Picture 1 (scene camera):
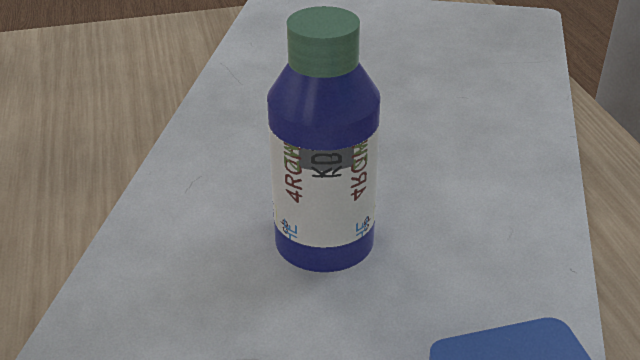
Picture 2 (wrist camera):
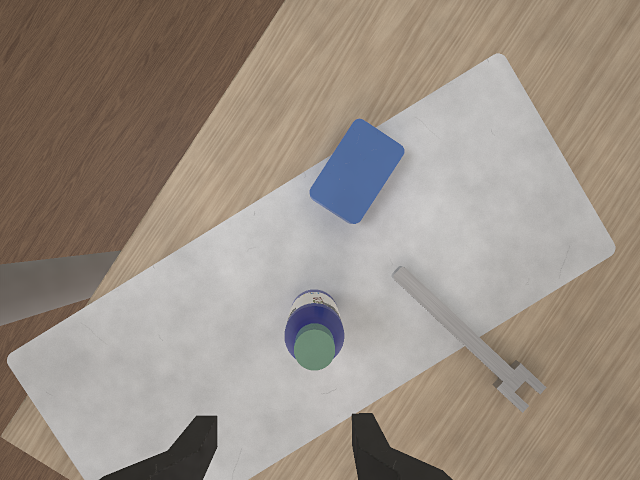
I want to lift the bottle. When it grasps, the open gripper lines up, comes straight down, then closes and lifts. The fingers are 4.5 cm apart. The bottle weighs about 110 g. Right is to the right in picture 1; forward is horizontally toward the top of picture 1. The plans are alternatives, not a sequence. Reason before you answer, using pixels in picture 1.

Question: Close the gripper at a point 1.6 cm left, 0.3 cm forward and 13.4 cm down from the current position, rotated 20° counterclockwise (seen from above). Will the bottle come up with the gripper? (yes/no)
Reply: Open fingertips: (304, 68) and (347, 19)
Their height above the table: 10.0 cm
Way in: clear.
The fingers overlap it by 0.9 cm from their tips.
Width at the pads: 2.7 cm
Once gripped, the pads press on it head-on.
Weight: about 110 g
Center of mass: (324, 154), 0.1 cm horizontally from the middle of where it's gripped
The pads can hold that.
Answer: yes

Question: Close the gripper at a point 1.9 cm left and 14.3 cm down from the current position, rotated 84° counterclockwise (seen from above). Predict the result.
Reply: Open fingertips: (282, 47) and (359, 88)
Their height above the table: 9.1 cm
Way in: clear.
The fingers overlap it by 1.8 cm from their tips.
Width at the pads: 2.7 cm
Once gripped, the pads press on it head-on.
Weight: about 110 g
Center of mass: (324, 154), 0.3 cm horizontally from the middle of where it's gripped
The pads can hold that.
Answer: It's held firmly, and lifts cleanly.

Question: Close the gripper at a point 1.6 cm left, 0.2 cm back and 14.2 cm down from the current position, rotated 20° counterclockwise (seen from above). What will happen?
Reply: Open fingertips: (305, 95) and (347, 43)
Their height above the table: 9.2 cm
Way in: clear.
The fingers overlap it by 1.8 cm from their tips.
Width at the pads: 2.8 cm
Once gripped, the pads press on it head-on.
Weight: about 110 g
Center of mass: (324, 154), 0.3 cm horizontally from the middle of where it's gripped
The pads can hold that.
Answer: It's held firmly, and lifts cleanly.

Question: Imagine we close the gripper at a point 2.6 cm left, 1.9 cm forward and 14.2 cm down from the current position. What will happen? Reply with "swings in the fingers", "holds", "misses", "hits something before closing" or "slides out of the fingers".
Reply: Open fingertips: (265, 62) and (339, 25)
Their height above the table: 9.2 cm
Way in: clear.
The fingers overlap it by 1.8 cm from their tips.
They meet a corner or a slope.
That's too steep for friction to hold.
Answer: slides out of the fingers
